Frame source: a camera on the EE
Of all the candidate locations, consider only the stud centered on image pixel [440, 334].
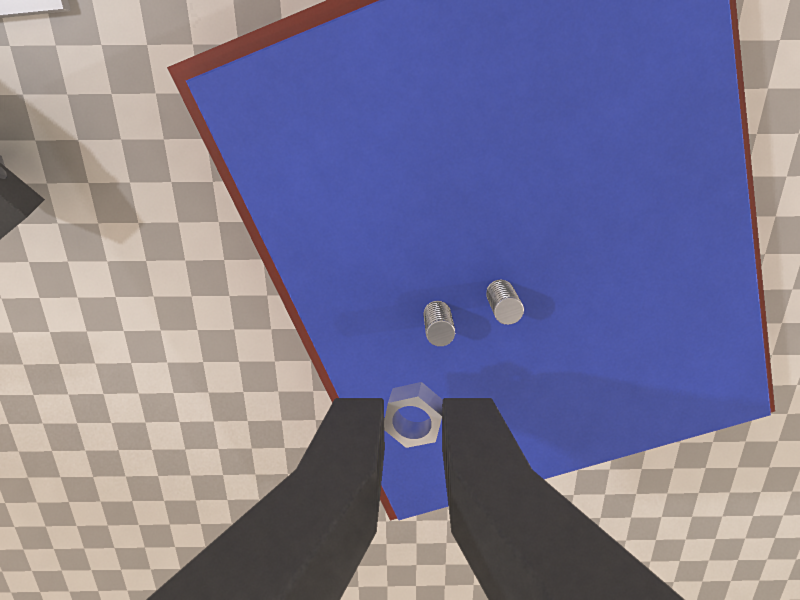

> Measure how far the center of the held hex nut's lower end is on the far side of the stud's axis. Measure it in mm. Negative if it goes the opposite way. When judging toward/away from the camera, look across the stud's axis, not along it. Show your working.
Leading end at [415, 406], stud at [440, 334]
Gap along the axis ≈ 12.4 mm
Pushed straight on, it lands at [413, 371]
Its miss has a component of 33.6 px farther from the camera
Scale that way ≈ 4.36 px/mm
Offset = 33.6 / 4.36 = 7.7 mm
Answer: 7.7

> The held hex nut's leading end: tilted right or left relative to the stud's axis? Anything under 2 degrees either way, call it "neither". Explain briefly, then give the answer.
Leading end at [415, 406]
10 mm back along its center line: [407, 440]
If it were straight, that would be at [418, 441]
The difference has a component of 10.0 px left
At about 6.03 px/mm, that's 10.0 / 6.03 = 1.7 mm
Its back end leans asin(1.7 / 10) = 10° that way, so its leading end points right
Answer: Right
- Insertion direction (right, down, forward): [-0.01, -0.39, 0.92]
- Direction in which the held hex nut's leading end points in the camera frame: [0.16, -0.38, 0.91]
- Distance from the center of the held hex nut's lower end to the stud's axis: 10.0 mm
